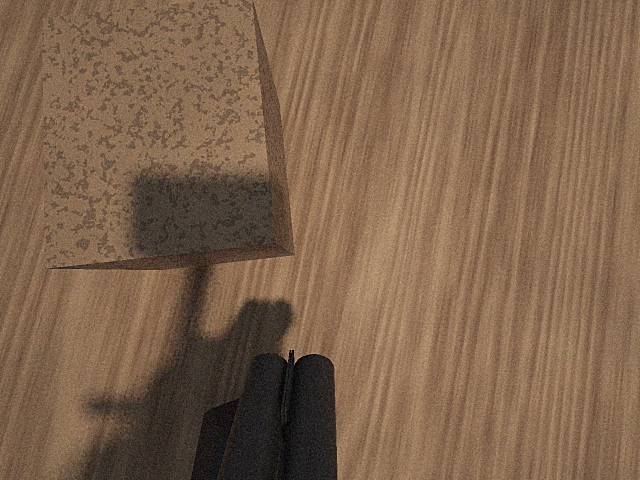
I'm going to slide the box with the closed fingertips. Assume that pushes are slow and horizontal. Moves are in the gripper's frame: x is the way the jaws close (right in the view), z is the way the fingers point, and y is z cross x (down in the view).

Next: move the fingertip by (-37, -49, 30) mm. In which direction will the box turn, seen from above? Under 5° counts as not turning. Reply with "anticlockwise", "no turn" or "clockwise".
no turn
